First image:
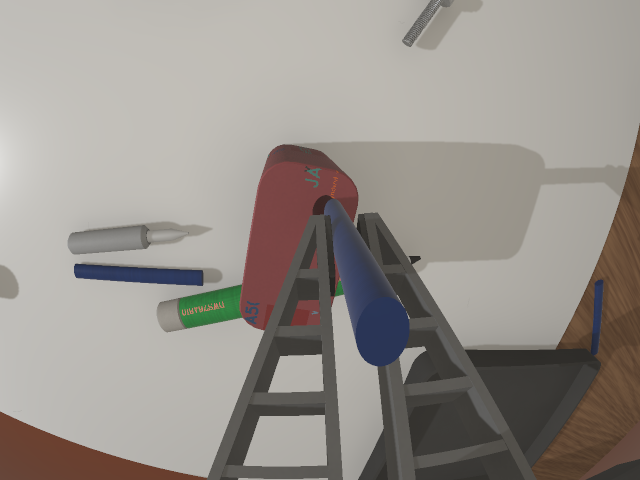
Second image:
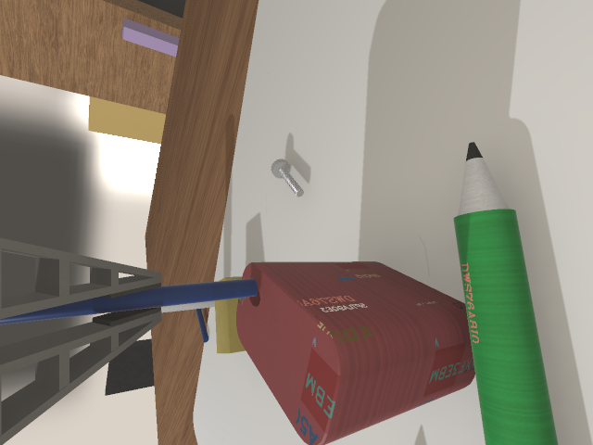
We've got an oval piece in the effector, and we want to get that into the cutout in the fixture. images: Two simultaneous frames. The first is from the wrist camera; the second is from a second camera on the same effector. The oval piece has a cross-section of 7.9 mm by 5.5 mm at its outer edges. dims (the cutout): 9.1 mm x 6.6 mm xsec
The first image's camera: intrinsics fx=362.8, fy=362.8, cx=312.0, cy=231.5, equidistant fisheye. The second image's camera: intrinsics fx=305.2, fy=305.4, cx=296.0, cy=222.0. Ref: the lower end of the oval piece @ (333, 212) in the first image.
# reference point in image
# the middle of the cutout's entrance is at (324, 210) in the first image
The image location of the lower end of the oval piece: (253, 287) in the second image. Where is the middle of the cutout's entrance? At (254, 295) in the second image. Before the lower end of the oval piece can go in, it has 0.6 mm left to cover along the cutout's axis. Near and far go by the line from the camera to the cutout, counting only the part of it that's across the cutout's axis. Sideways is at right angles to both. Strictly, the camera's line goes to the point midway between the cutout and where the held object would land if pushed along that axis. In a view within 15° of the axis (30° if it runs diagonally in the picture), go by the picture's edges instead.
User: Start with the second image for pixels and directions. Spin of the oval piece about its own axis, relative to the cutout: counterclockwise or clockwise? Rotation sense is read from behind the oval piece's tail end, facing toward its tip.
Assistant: Counterclockwise
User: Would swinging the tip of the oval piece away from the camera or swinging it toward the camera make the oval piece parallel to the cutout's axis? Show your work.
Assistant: Tip at (253, 287)
30 mm back along its center line: (148, 297)
If it were straight, that would be at (149, 292)
The difference has a component of 1.8 px away from the camera
At about 0.52 px/mm, that's 1.8 / 0.52 = 3.5 mm
Its tail end leans asin(3.5 / 30) = 7° that way, so its tip points toward the camera
So: Away
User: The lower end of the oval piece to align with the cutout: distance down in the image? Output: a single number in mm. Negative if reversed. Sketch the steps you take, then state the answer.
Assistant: Tip at (253, 287), cutout at (254, 295)
Gap along the axis ≈ 0.6 mm
Pushed straight in, it lands at (255, 287)
Its miss has a component of 8.0 px up in the image
Scale that way ≈ 3.22 px/mm
Offset = 8.0 / 3.22 = 2.5 mm
So: 2.5
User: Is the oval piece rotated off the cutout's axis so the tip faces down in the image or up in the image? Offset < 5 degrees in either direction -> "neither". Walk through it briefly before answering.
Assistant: Tip at (253, 287)
30 mm back along its center line: (148, 297)
If it were straight, that would be at (149, 292)
The difference has a component of 4.7 px down in the image
At about 3.83 px/mm, that's 4.7 / 3.83 = 1.2 mm
Its tail end leans asin(1.2 / 30) = 2° that way, so its tip points up in the image
So: neither
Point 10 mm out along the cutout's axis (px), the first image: (328, 220)
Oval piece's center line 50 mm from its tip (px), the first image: (357, 269)
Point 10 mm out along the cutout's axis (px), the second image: (223, 297)
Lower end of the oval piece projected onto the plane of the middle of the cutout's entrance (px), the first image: (333, 212)
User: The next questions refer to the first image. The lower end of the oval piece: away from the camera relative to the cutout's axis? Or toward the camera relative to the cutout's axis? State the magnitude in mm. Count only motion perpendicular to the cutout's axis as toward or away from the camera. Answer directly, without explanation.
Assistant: Away, 1.6 mm
